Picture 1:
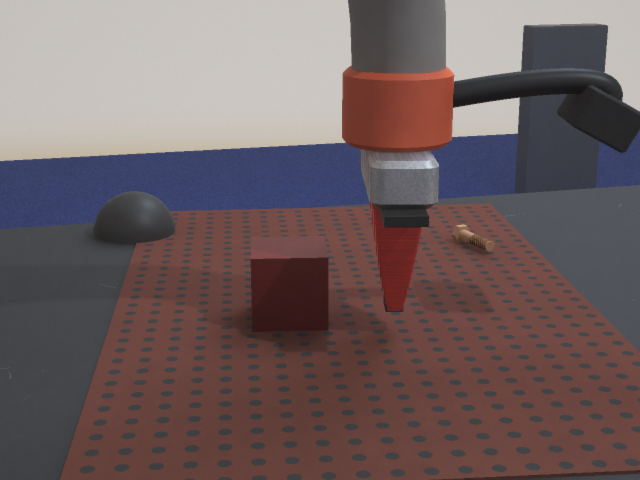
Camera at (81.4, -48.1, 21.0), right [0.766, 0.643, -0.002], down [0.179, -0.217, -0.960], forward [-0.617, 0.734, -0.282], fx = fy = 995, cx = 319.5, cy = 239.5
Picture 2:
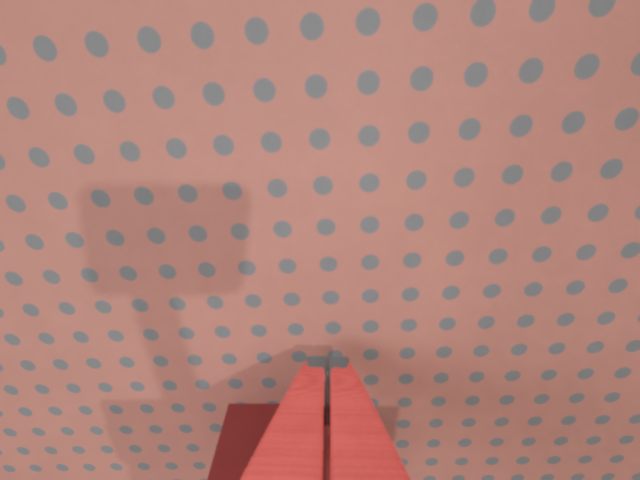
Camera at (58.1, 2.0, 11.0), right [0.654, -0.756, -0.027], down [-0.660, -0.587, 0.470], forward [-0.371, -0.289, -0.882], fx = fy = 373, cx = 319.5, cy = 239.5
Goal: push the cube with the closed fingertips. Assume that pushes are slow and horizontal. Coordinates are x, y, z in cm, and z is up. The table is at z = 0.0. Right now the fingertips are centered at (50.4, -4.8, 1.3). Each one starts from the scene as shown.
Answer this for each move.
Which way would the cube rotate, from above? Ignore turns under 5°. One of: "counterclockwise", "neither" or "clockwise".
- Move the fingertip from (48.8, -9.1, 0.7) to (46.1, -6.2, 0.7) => counterclockwise
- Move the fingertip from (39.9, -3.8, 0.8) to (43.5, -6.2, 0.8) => neither
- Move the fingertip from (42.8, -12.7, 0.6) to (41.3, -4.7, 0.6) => clockwise
